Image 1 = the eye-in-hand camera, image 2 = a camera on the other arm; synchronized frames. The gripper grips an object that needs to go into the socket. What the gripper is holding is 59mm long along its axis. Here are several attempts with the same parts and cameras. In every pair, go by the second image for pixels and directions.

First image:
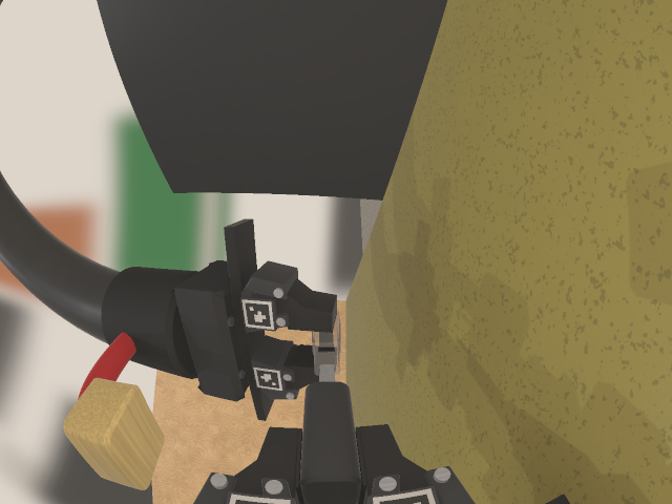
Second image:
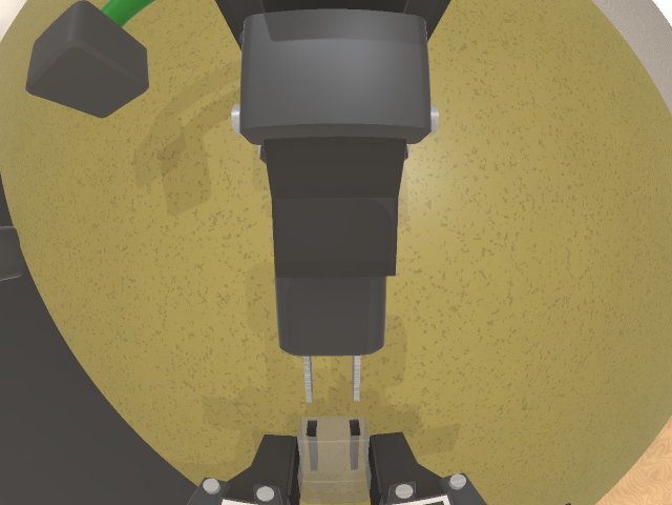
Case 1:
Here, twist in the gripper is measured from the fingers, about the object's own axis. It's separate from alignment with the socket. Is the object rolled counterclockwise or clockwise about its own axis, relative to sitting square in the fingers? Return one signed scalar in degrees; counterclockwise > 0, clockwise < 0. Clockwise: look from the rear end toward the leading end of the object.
0.0
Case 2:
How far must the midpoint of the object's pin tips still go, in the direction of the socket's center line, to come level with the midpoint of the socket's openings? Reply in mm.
12 mm

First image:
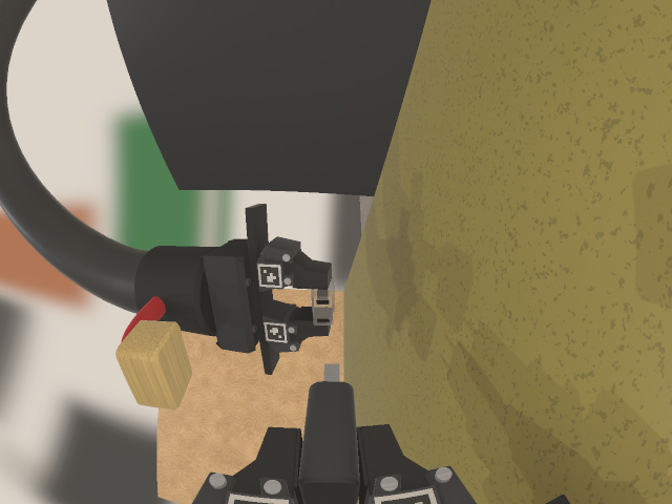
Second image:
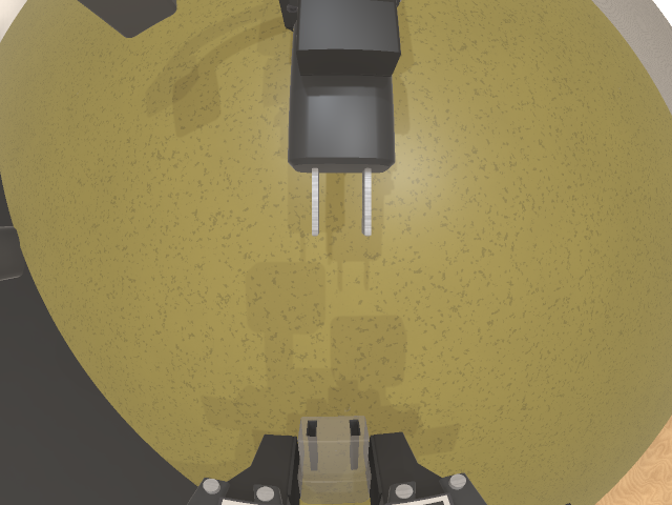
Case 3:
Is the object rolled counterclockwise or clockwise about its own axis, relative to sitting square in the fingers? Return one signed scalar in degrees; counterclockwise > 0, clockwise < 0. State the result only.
0.0
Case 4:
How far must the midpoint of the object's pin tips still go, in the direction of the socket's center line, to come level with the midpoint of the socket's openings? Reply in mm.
56 mm

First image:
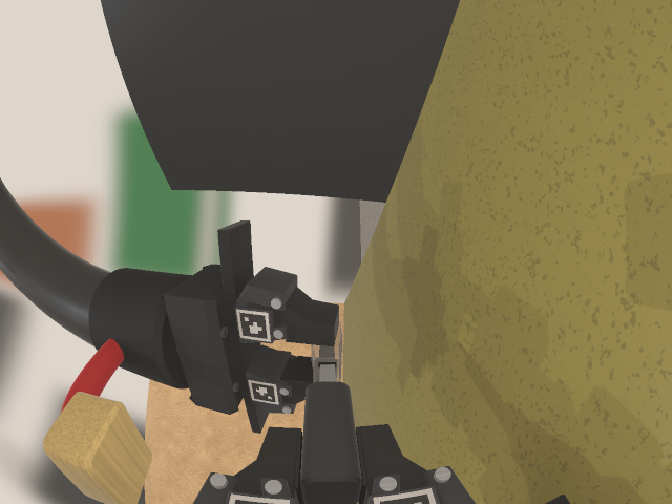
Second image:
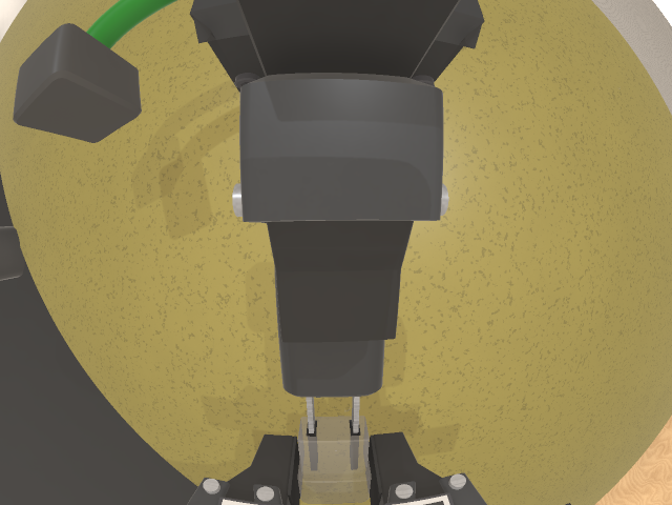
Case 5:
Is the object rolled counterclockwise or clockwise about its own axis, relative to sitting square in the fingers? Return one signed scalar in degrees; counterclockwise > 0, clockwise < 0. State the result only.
-1.3
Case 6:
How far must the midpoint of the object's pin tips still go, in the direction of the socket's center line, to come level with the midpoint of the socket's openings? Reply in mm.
0 mm

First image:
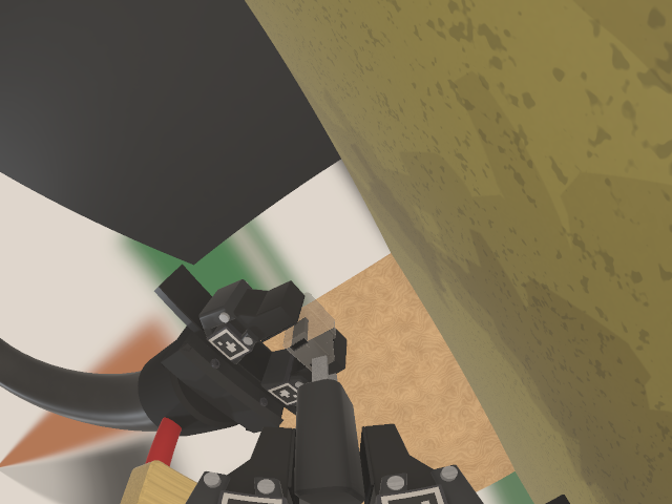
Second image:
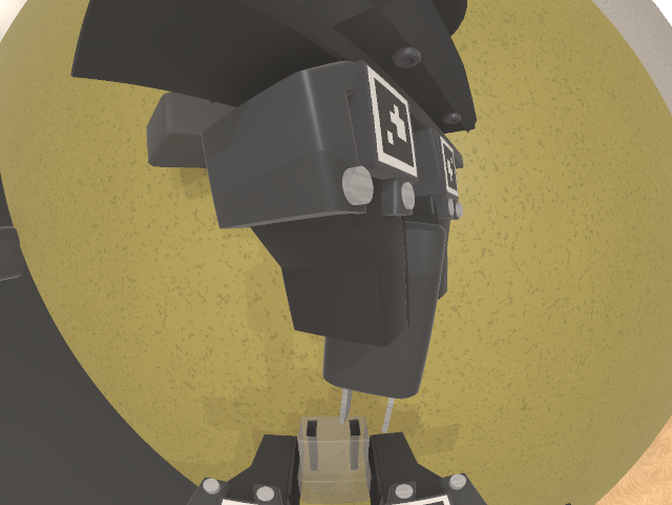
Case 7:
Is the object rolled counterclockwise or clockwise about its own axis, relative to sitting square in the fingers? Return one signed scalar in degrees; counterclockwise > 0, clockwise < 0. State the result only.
18.4
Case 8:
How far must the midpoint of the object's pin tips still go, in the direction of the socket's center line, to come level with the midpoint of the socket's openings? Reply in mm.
1 mm

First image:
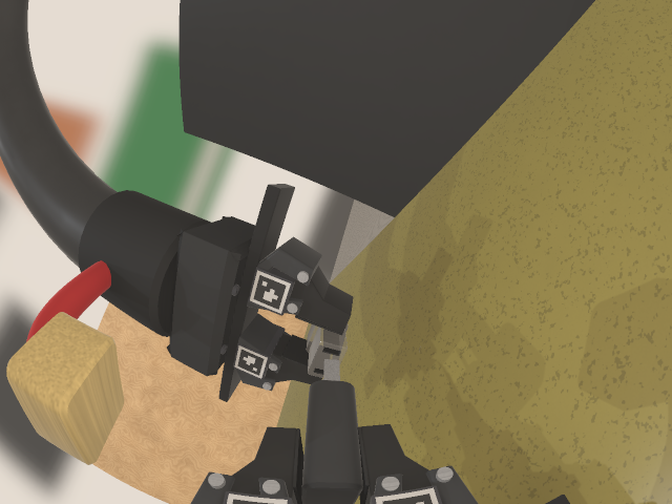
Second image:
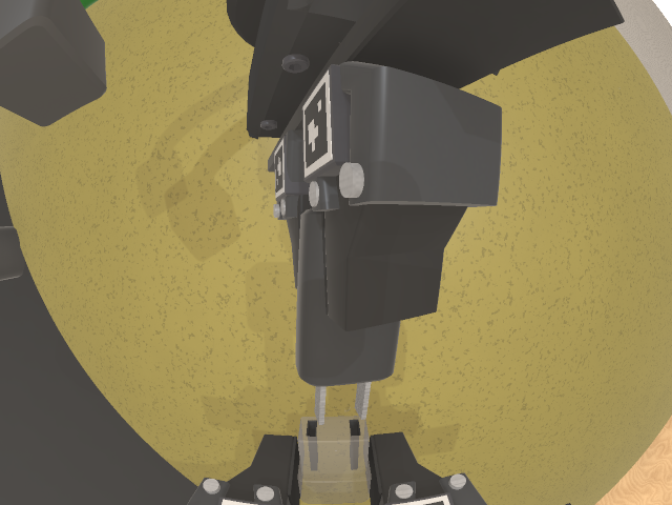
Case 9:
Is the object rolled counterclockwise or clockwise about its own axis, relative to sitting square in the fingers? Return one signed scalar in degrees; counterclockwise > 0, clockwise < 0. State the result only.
-6.0
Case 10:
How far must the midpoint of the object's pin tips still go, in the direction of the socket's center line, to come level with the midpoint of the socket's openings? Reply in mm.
3 mm
